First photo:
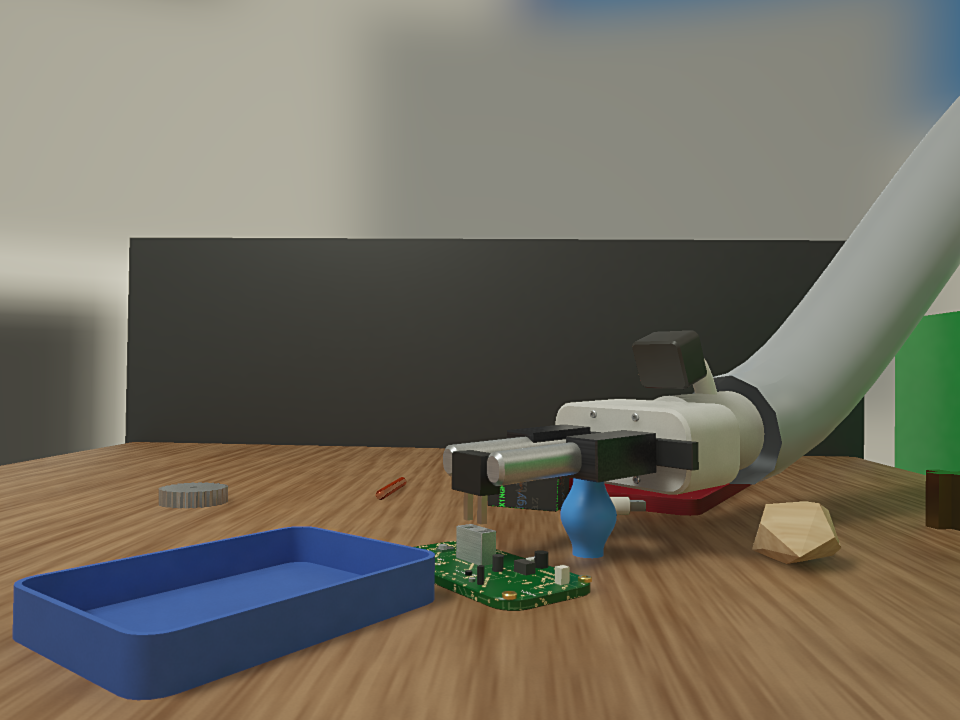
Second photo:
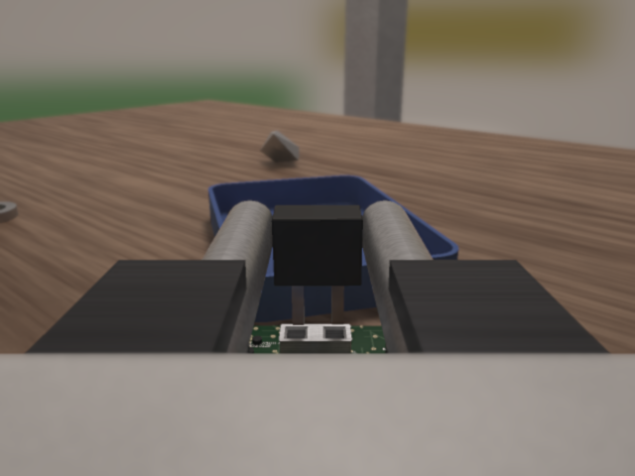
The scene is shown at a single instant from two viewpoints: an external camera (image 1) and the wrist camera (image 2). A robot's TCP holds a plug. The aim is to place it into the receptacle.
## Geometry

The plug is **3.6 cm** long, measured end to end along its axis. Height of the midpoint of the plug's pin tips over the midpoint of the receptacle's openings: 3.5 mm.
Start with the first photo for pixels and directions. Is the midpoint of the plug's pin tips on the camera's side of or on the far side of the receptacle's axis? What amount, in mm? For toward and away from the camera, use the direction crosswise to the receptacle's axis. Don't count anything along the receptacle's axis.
0 mm

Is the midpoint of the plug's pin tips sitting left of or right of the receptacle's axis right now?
Left

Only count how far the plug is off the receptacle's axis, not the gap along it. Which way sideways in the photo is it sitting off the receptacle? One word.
left

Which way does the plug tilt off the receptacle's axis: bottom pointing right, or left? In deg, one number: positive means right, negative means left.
-0.3

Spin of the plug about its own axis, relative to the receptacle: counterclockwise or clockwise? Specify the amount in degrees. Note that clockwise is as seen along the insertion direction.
0.0 deg
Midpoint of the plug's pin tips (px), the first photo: (474, 521)
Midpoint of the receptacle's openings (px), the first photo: (476, 528)
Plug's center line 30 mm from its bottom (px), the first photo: (476, 463)
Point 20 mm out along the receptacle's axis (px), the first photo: (476, 490)
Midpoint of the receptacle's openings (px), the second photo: (315, 332)
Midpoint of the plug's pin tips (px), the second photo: (318, 322)
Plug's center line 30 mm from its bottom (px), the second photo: (317, 231)
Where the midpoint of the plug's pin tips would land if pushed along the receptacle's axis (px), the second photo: (318, 331)
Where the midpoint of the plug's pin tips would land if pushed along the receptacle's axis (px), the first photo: (474, 528)

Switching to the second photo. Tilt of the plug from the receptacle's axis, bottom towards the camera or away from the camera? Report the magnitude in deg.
Away, 0.1 deg
